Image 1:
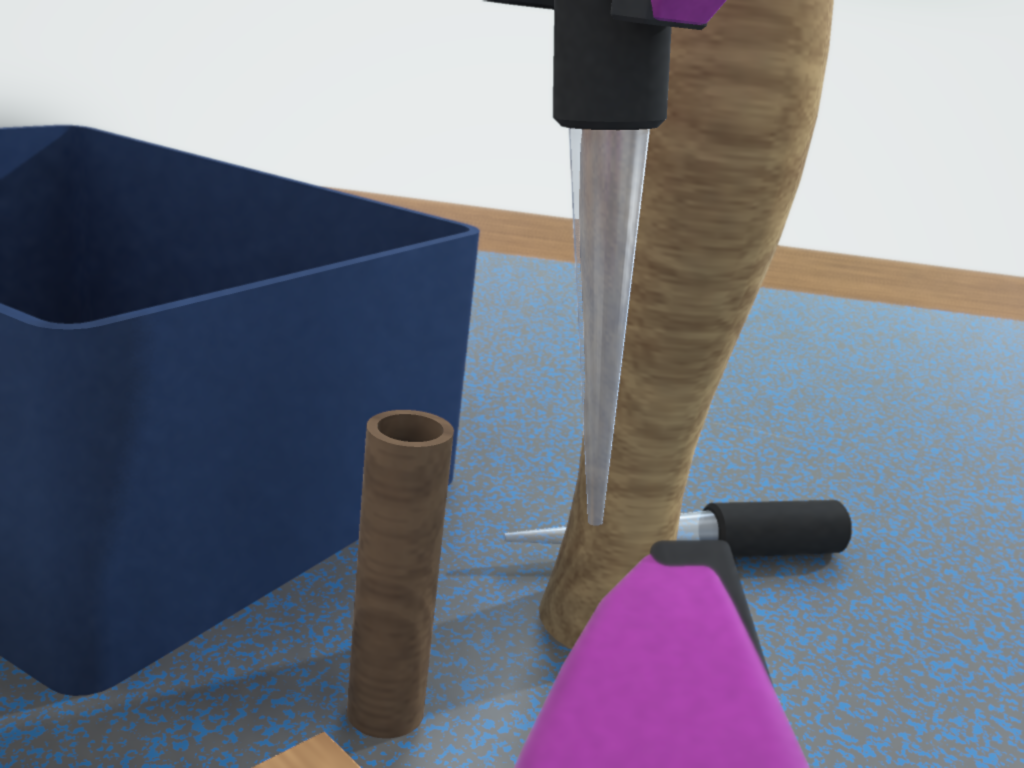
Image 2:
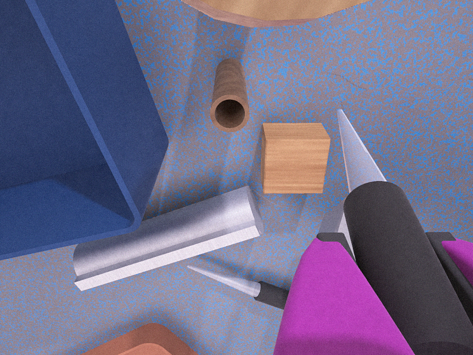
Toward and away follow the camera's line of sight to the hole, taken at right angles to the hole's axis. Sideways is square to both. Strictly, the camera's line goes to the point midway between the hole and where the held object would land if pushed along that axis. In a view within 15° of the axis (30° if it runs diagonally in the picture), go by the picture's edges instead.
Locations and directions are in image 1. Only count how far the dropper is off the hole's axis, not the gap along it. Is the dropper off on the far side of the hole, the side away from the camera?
No

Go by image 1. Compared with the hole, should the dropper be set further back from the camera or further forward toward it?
Further back

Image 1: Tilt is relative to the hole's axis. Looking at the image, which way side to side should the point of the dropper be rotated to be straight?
Left

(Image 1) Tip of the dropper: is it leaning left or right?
Right.

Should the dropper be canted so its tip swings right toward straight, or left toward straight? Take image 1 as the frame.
Left

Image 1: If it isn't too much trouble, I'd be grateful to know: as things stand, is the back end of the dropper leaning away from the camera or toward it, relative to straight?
Away

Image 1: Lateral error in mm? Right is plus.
28.9 mm

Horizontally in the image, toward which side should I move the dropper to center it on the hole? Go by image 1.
The left.
